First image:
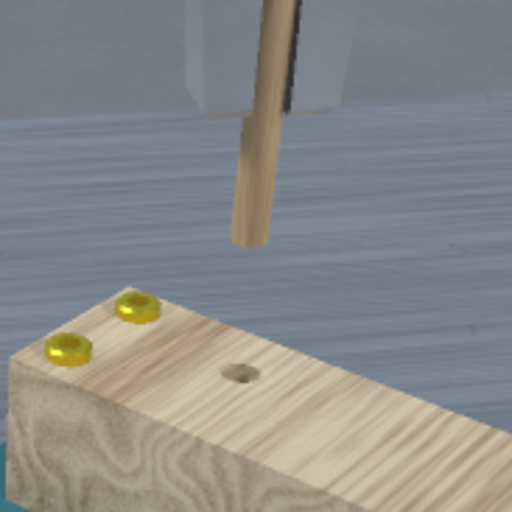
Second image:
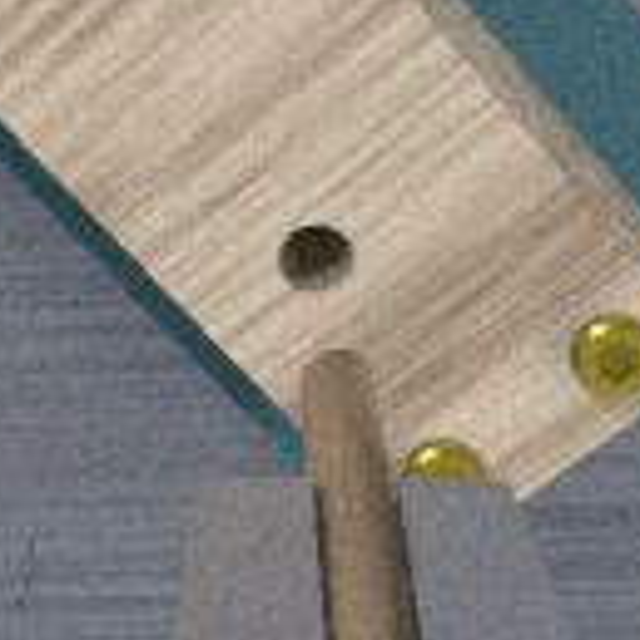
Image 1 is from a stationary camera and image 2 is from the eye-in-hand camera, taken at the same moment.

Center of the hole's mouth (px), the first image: (241, 371)
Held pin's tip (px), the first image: (249, 238)
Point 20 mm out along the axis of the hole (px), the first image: (254, 233)
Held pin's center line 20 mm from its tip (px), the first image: (265, 91)
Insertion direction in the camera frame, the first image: [-0.06, 0.86, 0.51]
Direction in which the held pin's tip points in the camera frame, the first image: [-0.07, 0.84, 0.53]
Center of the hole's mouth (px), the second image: (315, 260)
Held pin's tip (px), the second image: (337, 383)
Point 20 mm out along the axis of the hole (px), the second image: (328, 387)
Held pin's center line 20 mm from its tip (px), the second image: (354, 535)
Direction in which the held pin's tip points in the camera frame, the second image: [0.01, -0.41, 0.91]
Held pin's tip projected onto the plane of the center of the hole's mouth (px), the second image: (323, 261)
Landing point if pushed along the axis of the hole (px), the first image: (236, 371)

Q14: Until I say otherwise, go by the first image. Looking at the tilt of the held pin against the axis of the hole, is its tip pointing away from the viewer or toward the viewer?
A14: Away

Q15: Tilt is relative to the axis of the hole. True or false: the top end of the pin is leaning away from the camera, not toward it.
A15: False

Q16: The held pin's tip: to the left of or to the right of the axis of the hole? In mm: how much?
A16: 1 mm left

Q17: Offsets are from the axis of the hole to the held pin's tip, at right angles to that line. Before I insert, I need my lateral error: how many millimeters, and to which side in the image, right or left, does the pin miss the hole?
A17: 1 mm, left

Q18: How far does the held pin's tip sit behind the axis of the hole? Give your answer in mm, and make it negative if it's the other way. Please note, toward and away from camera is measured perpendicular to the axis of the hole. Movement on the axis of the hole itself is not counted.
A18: 0
